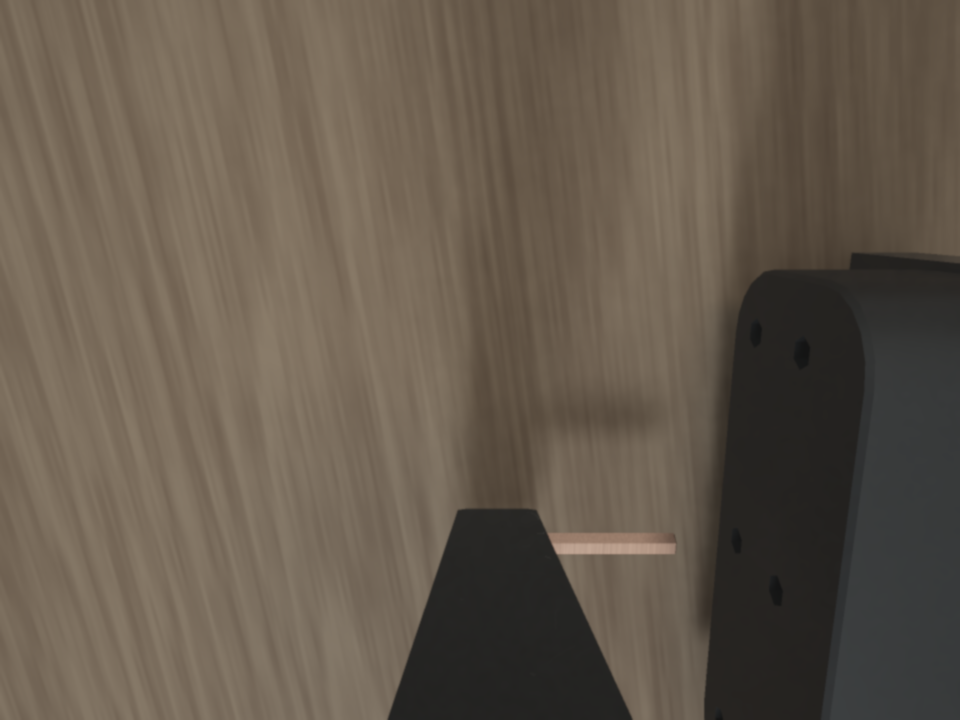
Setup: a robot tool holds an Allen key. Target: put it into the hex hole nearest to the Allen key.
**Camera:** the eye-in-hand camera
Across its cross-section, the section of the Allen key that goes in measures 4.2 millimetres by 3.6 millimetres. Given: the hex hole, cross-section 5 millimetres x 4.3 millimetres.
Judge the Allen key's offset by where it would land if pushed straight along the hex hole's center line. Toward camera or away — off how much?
3.7 mm away from the camera.
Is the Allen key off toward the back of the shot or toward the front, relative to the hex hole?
Toward the back
